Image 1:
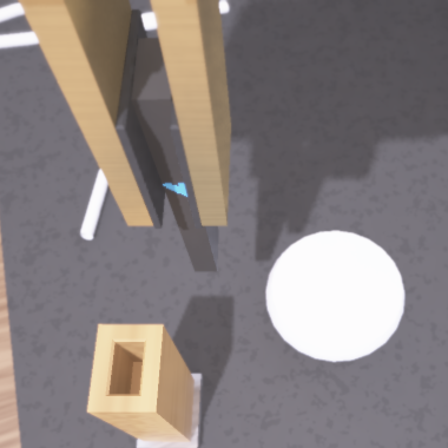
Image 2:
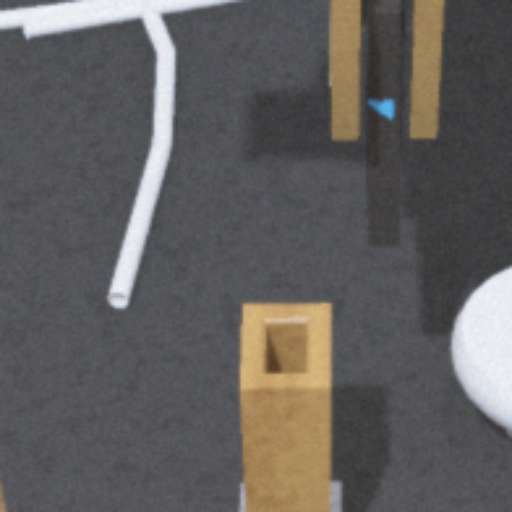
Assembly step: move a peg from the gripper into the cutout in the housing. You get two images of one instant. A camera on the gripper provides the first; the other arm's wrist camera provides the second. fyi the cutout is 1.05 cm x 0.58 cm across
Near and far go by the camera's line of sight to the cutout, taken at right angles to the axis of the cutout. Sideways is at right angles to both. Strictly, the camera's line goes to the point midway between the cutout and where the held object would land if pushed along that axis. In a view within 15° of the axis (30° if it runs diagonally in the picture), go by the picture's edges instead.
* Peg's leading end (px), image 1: [207, 251]
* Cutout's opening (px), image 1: [126, 366]
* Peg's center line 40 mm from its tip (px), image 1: [159, 85]
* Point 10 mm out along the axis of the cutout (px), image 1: [109, 349]
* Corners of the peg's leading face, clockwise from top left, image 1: [197, 231], [218, 231], [217, 271], [194, 271]
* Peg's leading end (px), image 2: [383, 226]
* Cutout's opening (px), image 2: [286, 345]
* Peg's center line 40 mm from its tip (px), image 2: [383, 7]
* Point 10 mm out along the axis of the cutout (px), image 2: [284, 293]
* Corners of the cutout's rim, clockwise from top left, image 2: [266, 320], [306, 320], [306, 370], [265, 371]
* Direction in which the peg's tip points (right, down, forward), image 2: [0.07, 0.66, 0.75]
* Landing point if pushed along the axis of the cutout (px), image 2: [382, 232]
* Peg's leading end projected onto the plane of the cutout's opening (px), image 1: [207, 254]
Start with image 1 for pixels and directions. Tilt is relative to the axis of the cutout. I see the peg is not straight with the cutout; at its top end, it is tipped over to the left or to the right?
It is tipped to the left.
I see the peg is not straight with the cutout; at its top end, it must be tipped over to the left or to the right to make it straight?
It must be tipped to the right.
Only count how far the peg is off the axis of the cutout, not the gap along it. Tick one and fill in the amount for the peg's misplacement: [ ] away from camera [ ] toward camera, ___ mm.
Away from camera, 14.8 mm
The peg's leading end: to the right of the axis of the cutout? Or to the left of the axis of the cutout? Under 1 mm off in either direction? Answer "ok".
Right
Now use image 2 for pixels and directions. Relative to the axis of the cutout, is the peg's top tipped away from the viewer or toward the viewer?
Toward
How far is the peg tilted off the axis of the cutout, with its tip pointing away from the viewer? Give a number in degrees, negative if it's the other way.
2
